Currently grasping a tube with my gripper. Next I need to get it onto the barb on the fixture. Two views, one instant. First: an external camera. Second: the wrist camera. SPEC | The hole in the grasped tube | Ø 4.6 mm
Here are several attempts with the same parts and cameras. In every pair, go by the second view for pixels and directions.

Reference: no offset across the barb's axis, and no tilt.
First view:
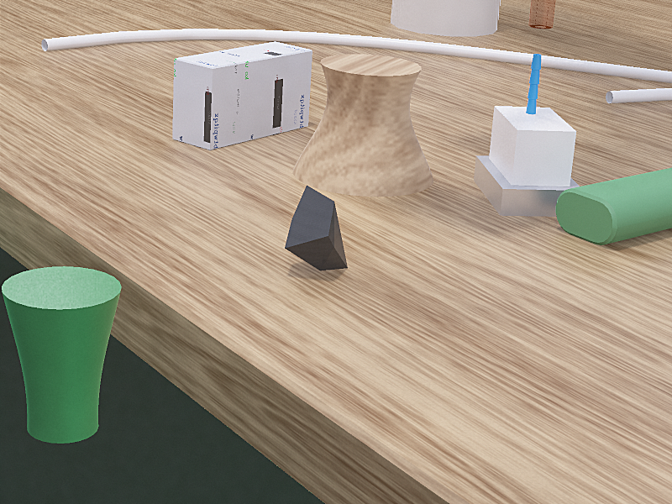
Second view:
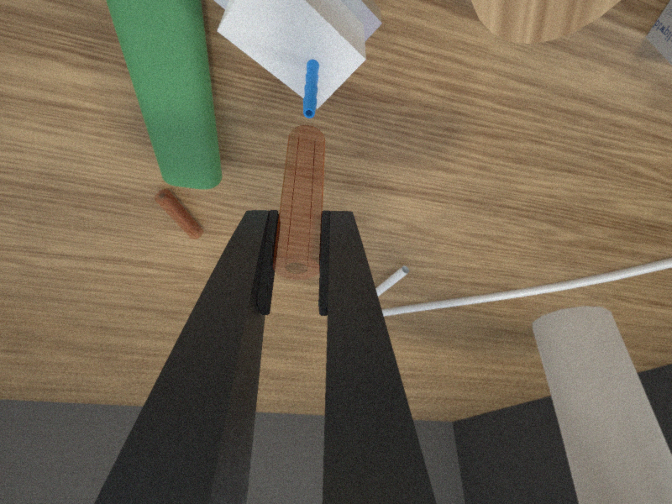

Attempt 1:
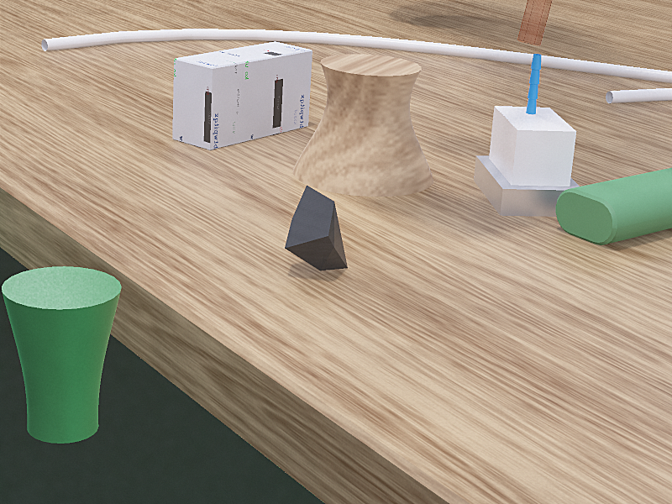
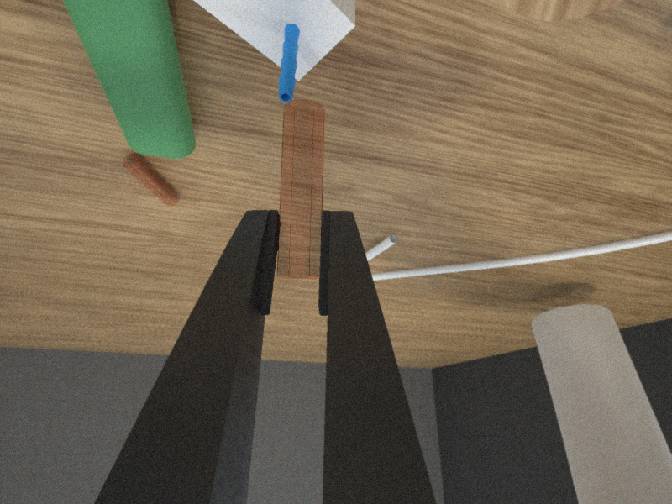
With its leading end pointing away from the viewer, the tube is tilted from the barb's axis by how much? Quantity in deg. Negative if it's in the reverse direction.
-16
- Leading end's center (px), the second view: [304, 109]
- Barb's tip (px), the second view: [285, 97]

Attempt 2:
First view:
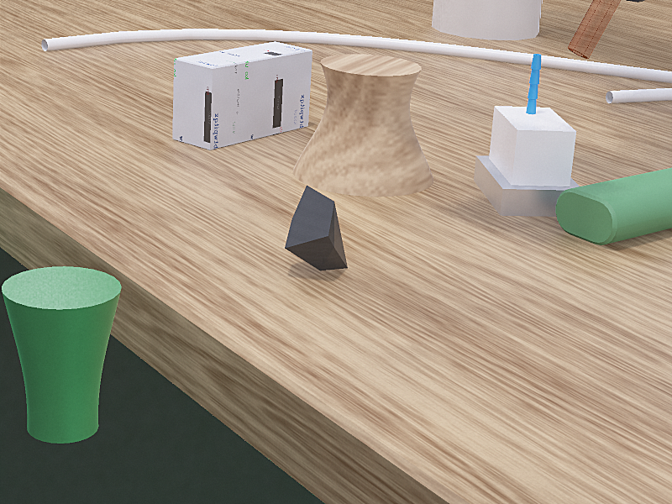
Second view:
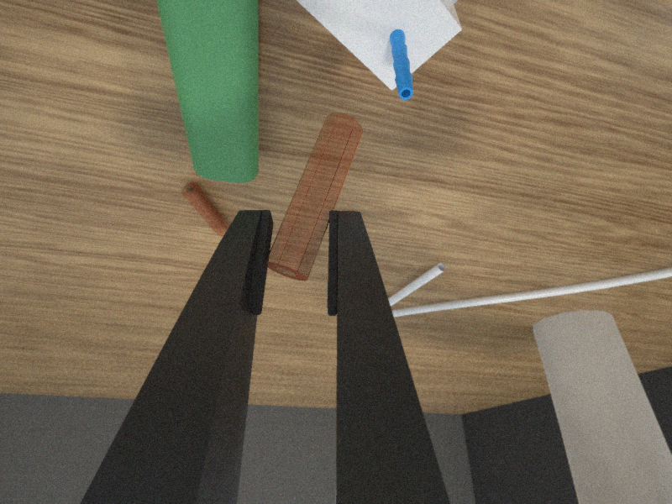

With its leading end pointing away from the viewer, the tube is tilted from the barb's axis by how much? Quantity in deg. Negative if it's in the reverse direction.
-9

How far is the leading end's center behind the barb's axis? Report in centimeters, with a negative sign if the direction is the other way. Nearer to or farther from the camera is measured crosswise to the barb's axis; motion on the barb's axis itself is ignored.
0.54
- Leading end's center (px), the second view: [344, 126]
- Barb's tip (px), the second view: [405, 93]

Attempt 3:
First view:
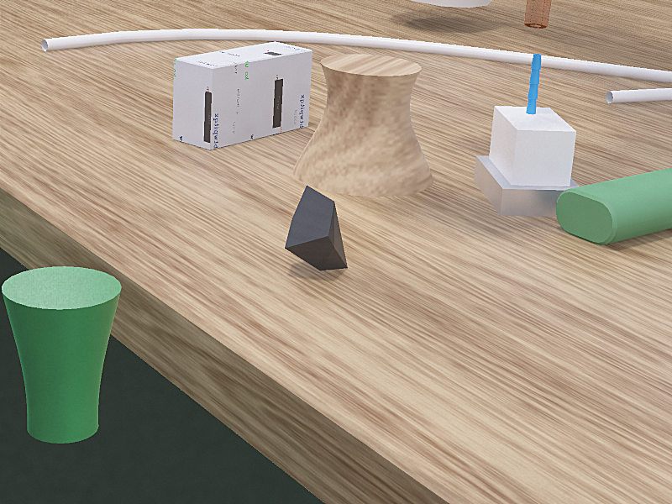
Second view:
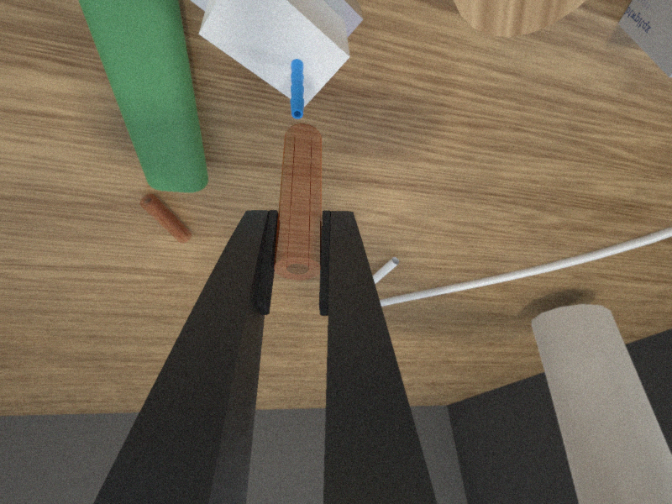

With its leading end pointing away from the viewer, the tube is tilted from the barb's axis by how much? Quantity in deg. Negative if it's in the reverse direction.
0

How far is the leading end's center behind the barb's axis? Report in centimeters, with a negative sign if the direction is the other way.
-0.13
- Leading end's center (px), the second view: [303, 138]
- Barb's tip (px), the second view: [297, 114]
